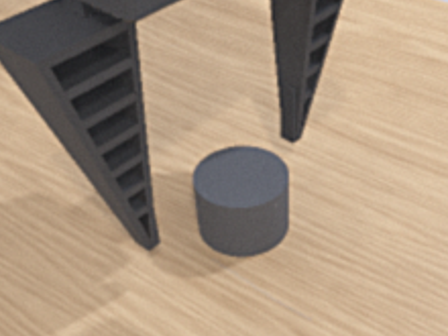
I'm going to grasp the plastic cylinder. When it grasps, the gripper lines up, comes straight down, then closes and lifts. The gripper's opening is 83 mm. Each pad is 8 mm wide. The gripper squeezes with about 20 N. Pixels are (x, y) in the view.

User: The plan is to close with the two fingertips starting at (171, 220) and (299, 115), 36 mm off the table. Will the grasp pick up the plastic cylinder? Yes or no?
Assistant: No
